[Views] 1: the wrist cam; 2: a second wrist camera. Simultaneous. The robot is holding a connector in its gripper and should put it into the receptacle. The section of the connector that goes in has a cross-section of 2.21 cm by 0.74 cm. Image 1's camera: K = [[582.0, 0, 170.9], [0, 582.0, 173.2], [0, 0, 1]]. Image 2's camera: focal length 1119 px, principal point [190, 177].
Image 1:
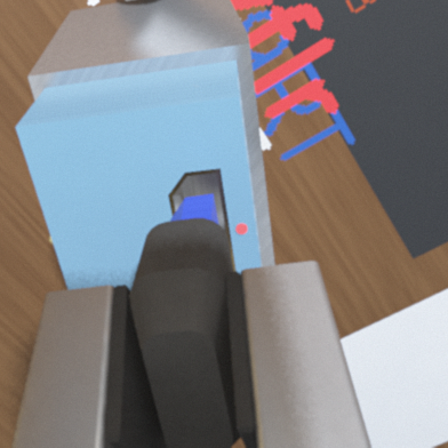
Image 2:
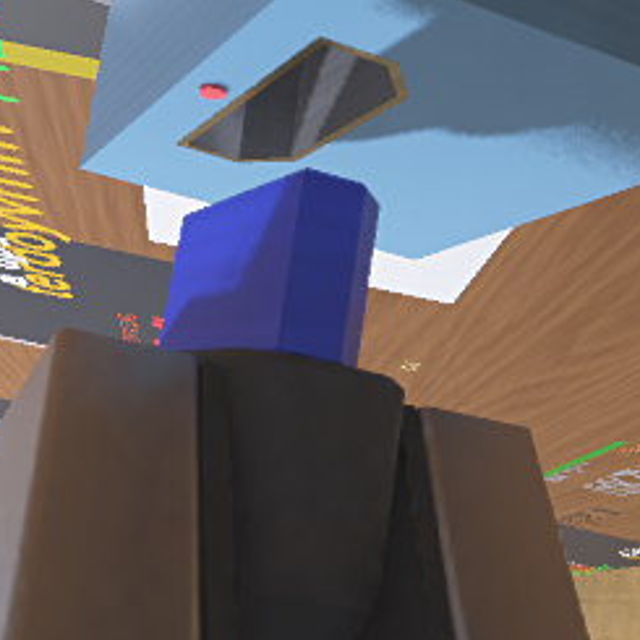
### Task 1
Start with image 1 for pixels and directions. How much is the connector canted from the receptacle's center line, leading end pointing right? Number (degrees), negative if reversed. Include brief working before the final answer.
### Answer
Leading end at [202, 257]
30 mm back along its center line: [189, 389]
If it were straight, that would be at [195, 410]
The difference has a component of 6.3 px left
At about 8.56 px/mm, that's 6.3 / 8.56 = 0.7 mm
Its back end leans asin(0.7 / 30) = 1° that way, so its leading end points right
Answer: 1
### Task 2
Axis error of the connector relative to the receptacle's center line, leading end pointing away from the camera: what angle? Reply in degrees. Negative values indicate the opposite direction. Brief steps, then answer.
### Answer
If it were straight, the connector would be seen about 37° from end-on
It's seen about 31° from end-on
Its back end leans 37 - 31 = 6° closer to the camera, so its leading end points farther from the camera
Answer: 6
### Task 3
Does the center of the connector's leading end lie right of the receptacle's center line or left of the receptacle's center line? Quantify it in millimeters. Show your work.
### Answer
Leading end at [202, 257], receptacle at [202, 232]
Gap along the axis ≈ 7.2 mm
Pushed straight in, it lands at [203, 232]
Its miss has a component of 0.6 px right
Scale that way ≈ 5.75 px/mm
Offset = 0.6 / 5.75 = 0.1 mm
Answer: 0.1 mm right
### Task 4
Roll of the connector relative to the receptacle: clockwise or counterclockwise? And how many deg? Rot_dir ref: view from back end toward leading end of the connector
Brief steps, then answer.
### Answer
Across its leading end, its midline runs from [180, 260] to [224, 254]
Matched to the receptacle, that would run from [179, 259] to [224, 255]
So it's rolled about 2° counterclockwise
Answer: 2° counterclockwise
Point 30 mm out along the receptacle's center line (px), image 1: [196, 363]
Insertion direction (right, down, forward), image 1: [0.07, -0.48, 0.88]
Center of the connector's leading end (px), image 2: [282, 204]
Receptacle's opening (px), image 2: [293, 114]
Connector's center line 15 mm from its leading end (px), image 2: [248, 412]
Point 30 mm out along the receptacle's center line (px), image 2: [244, 530]
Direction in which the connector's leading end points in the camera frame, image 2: [0.18, -0.95, 0.24]
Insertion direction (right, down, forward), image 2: [0.14, -0.93, 0.34]
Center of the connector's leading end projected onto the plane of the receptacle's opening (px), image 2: [293, 113]
